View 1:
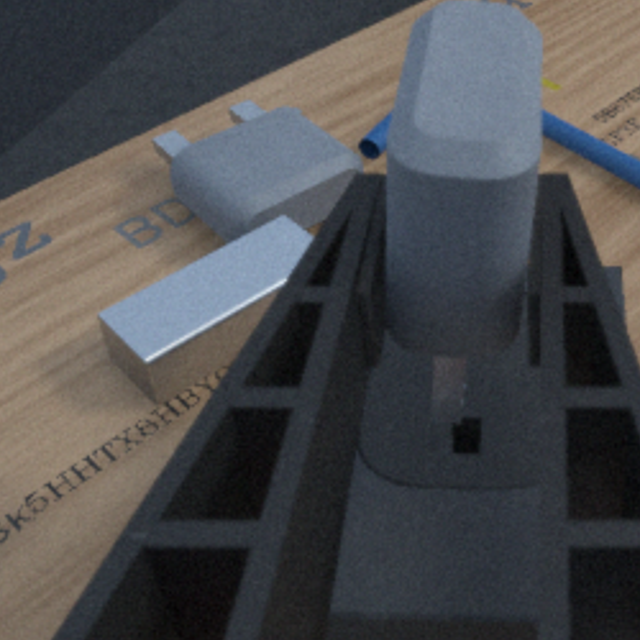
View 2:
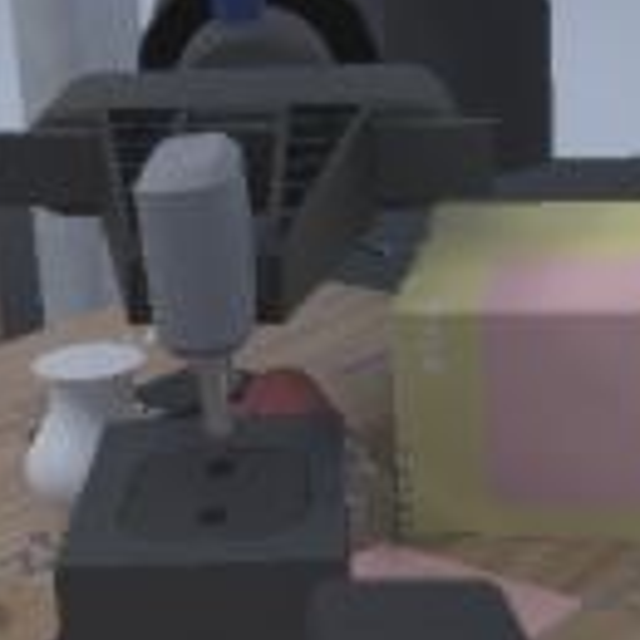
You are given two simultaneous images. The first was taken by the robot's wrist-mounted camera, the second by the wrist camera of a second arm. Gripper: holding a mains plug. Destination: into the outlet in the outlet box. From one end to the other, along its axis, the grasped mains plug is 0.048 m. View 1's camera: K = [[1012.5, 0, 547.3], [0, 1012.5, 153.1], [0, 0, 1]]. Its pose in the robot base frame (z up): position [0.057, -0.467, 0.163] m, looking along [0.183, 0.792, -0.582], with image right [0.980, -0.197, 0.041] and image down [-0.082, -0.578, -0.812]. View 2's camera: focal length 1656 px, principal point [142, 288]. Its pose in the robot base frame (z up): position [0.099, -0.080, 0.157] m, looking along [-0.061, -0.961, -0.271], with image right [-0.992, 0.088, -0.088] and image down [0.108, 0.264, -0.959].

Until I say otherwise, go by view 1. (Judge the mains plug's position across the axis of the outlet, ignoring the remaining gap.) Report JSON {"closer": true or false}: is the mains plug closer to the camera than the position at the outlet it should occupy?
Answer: {"closer": true}

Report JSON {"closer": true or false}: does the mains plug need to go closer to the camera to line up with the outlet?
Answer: {"closer": false}

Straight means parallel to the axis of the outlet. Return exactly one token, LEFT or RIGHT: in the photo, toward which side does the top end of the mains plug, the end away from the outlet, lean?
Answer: RIGHT

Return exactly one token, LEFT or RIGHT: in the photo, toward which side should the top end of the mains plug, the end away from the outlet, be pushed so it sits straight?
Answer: LEFT
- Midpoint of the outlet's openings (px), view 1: [470, 379]
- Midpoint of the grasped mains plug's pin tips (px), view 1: [453, 346]
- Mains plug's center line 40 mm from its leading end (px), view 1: [468, 121]
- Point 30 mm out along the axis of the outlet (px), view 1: [469, 234]
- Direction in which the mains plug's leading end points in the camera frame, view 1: [-0.10, 0.81, 0.58]
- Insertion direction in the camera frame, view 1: [-0.04, 0.81, 0.58]
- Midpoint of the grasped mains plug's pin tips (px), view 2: [223, 410]
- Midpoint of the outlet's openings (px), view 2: [216, 491]
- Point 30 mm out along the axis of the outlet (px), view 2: [203, 334]
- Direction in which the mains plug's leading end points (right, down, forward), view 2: [0.15, 0.96, 0.26]
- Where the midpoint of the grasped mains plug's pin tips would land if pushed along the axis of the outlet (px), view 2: [229, 478]
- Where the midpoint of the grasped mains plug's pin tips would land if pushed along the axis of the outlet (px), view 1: [455, 408]
